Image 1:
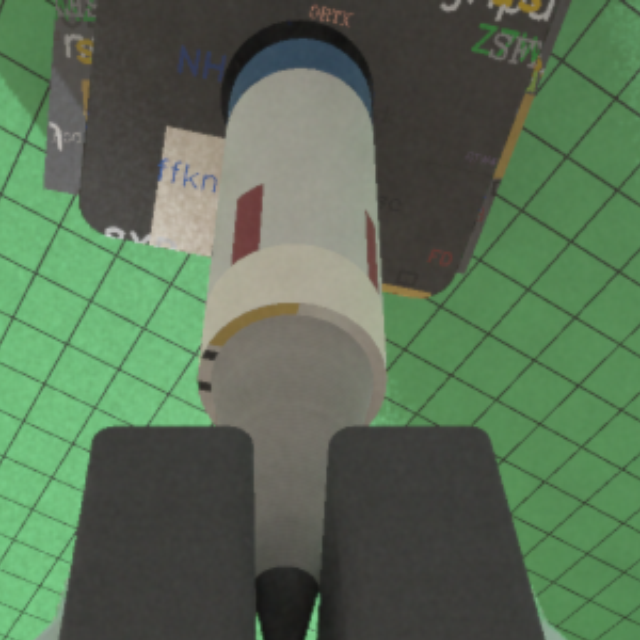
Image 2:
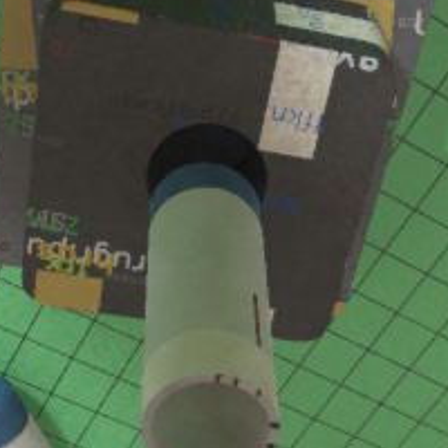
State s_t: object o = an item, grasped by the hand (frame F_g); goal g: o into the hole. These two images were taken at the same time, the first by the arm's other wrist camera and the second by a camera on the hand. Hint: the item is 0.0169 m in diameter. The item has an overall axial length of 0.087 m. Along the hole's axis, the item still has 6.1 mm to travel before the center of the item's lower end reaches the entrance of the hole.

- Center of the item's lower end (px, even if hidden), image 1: (300, 109)
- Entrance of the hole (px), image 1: (297, 101)
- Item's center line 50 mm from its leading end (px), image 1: (292, 360)
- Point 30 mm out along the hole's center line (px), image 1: (292, 228)
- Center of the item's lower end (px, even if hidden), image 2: (205, 210)
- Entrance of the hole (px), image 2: (207, 180)
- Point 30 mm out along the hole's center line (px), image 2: (209, 284)
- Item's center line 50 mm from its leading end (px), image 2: (210, 411)
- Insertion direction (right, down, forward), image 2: [-0.06, -0.67, 0.74]
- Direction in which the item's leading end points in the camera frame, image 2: [-0.06, -0.67, 0.74]
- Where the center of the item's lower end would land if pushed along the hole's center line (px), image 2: (204, 190)
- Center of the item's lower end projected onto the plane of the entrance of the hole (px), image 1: (300, 86)

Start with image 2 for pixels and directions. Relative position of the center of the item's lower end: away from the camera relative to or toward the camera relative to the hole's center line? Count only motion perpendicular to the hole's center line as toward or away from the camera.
Away

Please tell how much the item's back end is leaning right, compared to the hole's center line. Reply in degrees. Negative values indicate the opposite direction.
0
